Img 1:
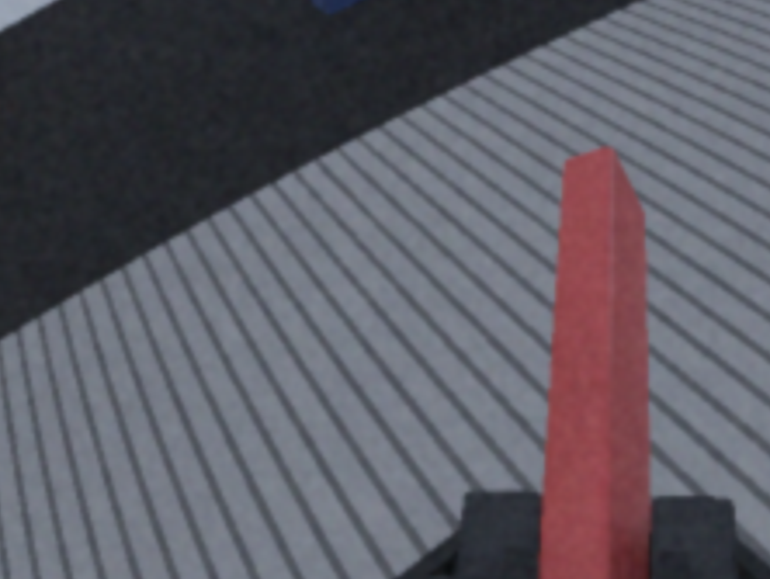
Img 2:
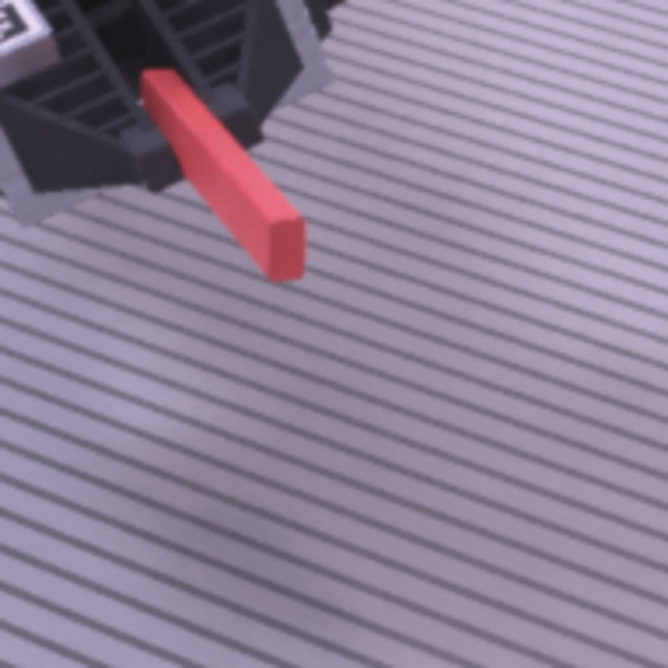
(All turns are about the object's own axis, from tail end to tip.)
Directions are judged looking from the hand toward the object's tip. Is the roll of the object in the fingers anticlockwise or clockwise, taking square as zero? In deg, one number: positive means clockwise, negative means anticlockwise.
-23
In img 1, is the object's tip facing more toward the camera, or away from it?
away
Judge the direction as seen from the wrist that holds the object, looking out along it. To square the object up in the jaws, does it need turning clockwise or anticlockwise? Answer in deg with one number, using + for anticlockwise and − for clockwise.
-23
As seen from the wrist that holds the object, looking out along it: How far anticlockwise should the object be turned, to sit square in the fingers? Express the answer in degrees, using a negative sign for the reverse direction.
-23
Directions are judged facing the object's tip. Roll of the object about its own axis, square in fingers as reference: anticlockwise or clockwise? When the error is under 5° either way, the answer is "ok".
clockwise
